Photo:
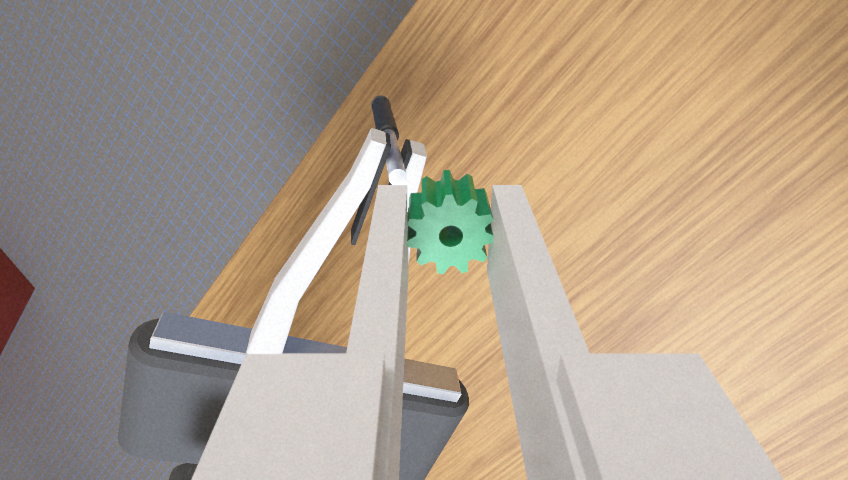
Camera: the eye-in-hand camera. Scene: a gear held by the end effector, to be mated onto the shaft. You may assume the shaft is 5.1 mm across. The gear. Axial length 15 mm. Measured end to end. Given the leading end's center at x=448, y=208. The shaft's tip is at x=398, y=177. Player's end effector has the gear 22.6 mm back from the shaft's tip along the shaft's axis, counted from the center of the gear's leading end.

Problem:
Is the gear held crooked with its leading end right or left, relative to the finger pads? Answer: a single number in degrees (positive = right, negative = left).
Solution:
0

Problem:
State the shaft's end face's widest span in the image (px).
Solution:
18

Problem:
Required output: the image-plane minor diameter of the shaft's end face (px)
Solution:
17

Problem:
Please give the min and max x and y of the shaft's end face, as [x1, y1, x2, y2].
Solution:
[389, 169, 407, 186]

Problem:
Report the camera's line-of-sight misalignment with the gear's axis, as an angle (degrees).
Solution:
25

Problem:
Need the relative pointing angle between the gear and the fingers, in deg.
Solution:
0

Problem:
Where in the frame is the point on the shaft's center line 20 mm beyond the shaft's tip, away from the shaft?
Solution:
x=405, y=207

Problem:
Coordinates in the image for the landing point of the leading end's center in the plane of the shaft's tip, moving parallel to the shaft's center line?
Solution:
x=434, y=175

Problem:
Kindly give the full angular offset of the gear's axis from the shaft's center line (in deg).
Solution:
7
